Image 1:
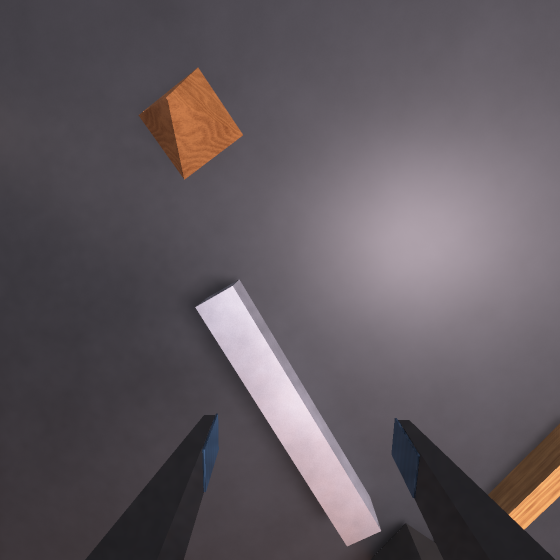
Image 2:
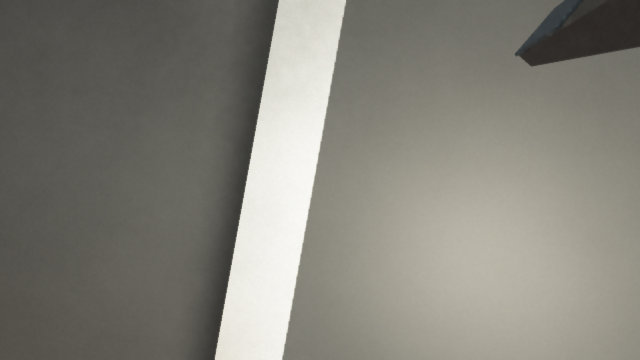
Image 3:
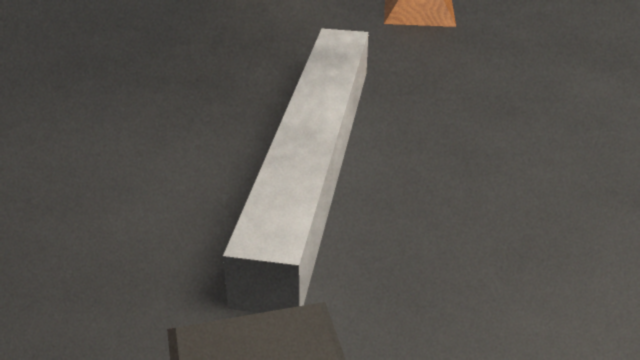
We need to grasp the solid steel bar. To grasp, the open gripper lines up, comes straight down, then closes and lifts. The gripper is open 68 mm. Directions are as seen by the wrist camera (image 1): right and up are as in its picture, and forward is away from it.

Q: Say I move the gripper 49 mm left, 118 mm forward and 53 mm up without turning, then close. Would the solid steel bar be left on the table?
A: Yes.

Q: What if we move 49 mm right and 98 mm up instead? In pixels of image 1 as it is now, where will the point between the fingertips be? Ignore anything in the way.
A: (430, 182)

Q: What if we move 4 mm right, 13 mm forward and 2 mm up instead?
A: (312, 412)
